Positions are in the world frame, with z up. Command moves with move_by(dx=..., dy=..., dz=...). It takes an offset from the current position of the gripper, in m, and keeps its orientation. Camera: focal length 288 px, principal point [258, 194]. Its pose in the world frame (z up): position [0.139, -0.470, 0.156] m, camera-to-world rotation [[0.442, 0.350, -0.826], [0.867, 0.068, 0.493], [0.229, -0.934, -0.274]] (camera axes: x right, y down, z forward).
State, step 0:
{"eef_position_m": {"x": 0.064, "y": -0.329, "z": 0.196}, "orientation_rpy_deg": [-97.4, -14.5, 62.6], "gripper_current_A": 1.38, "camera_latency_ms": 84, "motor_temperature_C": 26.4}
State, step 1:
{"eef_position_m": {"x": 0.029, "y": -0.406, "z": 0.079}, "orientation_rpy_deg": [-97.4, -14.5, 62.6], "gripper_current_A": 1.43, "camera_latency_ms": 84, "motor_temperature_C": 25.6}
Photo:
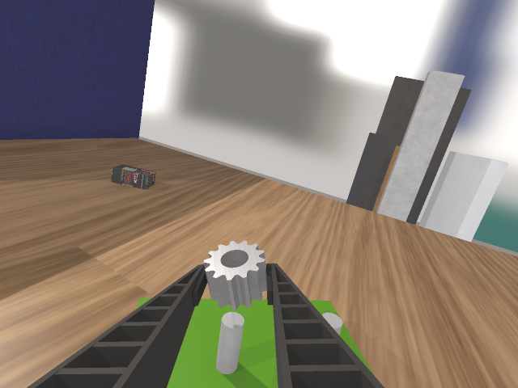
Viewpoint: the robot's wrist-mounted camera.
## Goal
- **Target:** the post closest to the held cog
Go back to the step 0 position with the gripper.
move_by(dx=0.035, dy=0.077, dz=0.117)

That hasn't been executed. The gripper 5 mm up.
move_by(dx=0.000, dy=0.000, dz=0.005)
